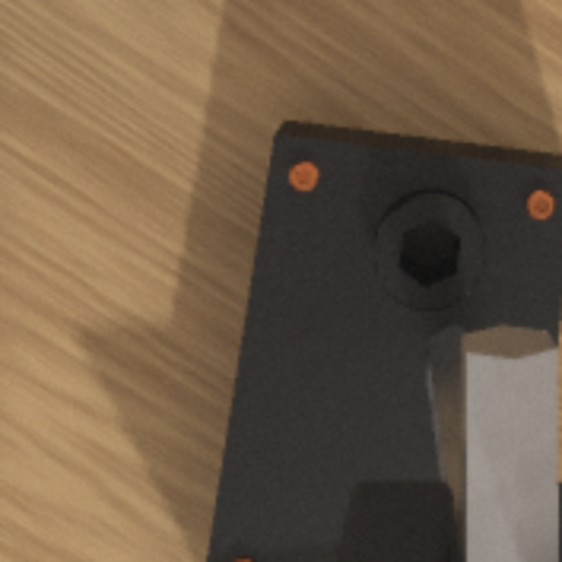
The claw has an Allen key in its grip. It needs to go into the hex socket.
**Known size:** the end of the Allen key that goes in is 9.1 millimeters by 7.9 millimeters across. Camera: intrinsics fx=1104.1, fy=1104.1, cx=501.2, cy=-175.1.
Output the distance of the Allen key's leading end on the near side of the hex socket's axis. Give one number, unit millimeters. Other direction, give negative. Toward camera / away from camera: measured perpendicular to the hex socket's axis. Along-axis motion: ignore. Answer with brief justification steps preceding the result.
Tip at (453, 355), hex socket at (430, 253)
Gap along the axis ≈ 3.7 mm
Pushed straight in, it lands at (452, 346)
Its miss has a component of 96.1 px to the far side
Scale that way ≈ 7.05 px/mm
Offset = 96.1 / 7.05 = 13.6 mm
=> -13.6

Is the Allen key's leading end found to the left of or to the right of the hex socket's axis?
right

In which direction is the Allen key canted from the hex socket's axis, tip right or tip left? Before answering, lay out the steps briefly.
Tip at (453, 355)
50 mm back along its center line: (491, 531)
If it were straight, that would be at (477, 529)
The difference has a component of 13.8 px right
At about 10.16 px/mm, that's 13.8 / 10.16 = 1.4 mm
Its tail end leans asin(1.4 / 50) = 2° that way, so its tip points left
=> left

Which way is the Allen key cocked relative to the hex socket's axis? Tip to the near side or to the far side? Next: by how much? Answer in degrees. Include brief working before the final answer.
If it were straight, the Allen key would be seen about 18° from end-on
It's seen about 19° from end-on
Its tail end leans 19 - 18 = 1° to the far side, so its tip points to the near side
=> 1° to the near side

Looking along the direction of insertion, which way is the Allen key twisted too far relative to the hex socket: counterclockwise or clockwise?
counterclockwise

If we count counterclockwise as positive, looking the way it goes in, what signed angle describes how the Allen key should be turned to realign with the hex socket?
-8°

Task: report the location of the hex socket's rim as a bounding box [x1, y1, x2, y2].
[399, 220, 460, 286]

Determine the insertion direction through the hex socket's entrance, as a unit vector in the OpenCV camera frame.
[-0.09, 0.13, 0.99]

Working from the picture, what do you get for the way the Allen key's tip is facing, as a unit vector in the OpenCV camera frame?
[-0.12, 0.12, 0.99]
